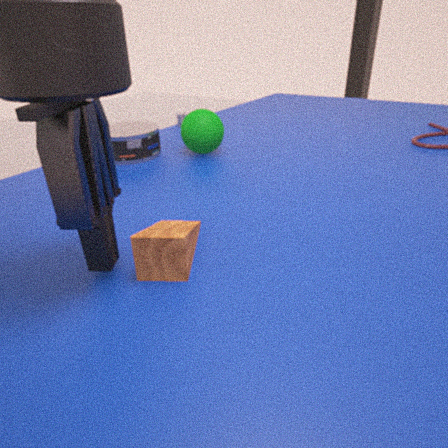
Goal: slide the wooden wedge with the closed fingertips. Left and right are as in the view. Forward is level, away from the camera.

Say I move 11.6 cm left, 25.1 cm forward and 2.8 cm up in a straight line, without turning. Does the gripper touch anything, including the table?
No.
